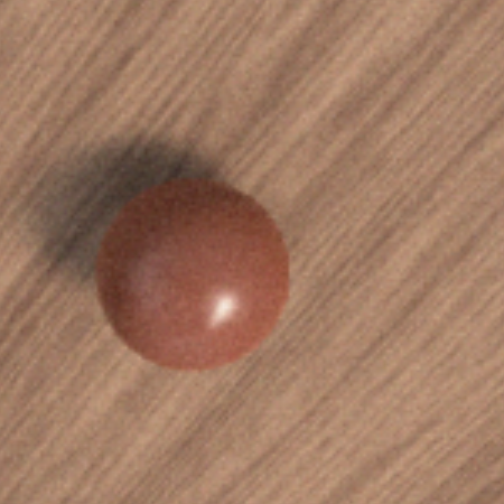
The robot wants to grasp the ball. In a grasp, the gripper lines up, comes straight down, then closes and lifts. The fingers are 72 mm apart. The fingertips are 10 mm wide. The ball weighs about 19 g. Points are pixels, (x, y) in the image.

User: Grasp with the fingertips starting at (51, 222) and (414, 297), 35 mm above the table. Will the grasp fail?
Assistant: Yes
